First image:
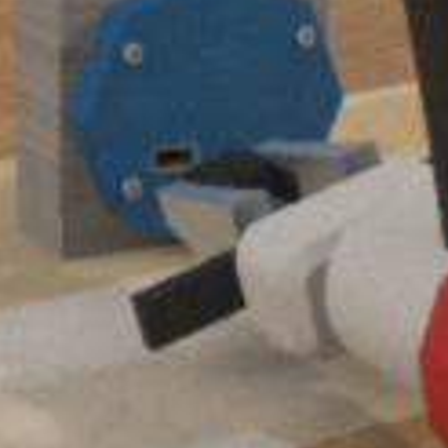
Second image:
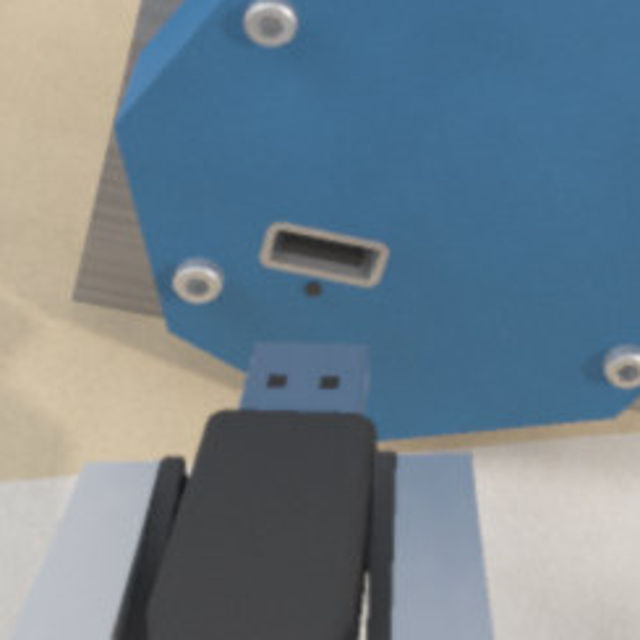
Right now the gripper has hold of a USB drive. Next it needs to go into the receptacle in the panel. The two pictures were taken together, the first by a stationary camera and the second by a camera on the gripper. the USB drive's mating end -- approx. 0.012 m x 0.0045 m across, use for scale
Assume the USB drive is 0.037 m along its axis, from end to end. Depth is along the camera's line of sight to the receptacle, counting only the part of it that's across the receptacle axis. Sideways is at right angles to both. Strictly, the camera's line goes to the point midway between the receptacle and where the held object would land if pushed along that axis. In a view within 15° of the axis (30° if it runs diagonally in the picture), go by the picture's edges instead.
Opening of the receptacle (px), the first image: [175, 157]
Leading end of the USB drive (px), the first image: [198, 170]
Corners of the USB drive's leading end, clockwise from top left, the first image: [175, 171], [215, 154], [220, 170], [181, 186]
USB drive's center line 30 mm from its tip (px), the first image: [239, 183]
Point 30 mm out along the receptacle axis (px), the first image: [226, 186]
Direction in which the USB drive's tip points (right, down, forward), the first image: [-0.39, -0.14, 0.91]
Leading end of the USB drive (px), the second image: [312, 360]
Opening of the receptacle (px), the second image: [324, 254]
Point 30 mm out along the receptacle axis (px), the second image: [298, 511]
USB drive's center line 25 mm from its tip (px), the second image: [266, 576]
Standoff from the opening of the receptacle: 14.1 mm
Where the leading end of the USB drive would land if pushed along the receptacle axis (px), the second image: [323, 254]
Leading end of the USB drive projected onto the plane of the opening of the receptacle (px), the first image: [174, 158]
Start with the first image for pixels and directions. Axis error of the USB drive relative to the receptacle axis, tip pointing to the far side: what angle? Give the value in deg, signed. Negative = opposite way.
10
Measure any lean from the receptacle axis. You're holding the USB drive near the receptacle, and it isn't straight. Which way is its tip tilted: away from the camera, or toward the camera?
away
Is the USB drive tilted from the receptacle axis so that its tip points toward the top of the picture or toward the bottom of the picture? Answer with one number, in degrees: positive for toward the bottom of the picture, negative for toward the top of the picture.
4
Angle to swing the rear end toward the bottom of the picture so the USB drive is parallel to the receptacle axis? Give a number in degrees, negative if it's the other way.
4
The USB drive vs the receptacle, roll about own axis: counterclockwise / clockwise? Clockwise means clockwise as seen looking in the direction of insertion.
Counterclockwise
